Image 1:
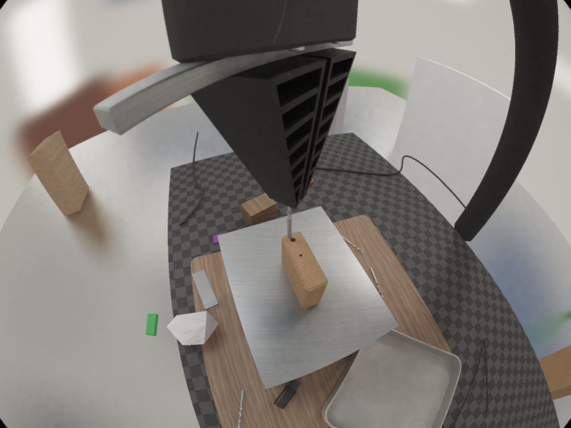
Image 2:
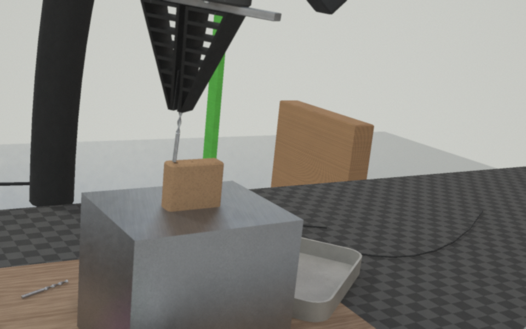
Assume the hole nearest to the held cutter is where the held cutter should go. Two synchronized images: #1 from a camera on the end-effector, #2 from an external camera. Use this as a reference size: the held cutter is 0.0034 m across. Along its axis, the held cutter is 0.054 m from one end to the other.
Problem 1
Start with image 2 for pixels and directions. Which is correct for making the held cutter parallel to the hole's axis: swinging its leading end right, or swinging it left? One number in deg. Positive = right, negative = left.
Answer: 3.4
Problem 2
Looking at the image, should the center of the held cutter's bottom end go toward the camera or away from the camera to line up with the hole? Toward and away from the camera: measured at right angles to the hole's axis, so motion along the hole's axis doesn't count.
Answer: away
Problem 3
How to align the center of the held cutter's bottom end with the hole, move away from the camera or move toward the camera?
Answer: away
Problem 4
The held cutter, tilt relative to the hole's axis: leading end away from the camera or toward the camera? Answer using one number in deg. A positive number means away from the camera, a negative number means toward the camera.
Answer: 1.4
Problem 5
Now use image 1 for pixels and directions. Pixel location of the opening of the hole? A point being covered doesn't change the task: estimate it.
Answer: [292, 239]
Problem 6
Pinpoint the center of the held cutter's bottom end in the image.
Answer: [289, 237]
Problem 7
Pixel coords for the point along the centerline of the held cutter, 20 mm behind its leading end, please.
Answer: [289, 220]
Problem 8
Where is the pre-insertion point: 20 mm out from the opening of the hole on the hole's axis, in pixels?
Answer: [293, 222]
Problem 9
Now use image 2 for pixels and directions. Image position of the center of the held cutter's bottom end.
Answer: [174, 161]
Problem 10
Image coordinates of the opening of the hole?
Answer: [175, 162]
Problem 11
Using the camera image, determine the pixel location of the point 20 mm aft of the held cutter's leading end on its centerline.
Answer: [177, 137]
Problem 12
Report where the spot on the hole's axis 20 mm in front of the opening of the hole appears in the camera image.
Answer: [177, 138]
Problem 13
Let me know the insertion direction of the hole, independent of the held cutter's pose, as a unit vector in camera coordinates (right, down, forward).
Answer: [-0.10, 0.96, 0.25]
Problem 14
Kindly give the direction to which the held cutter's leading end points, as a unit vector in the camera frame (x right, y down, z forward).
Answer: [-0.16, 0.95, 0.26]
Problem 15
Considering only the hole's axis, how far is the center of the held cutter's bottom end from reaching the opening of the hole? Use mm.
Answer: 1.4 mm
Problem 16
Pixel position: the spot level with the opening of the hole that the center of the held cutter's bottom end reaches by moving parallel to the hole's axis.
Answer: [174, 163]
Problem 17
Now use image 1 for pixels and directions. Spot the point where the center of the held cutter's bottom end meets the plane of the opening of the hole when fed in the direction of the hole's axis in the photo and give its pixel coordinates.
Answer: [289, 238]
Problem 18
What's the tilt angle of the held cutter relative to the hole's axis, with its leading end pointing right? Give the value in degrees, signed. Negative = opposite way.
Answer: 1.6
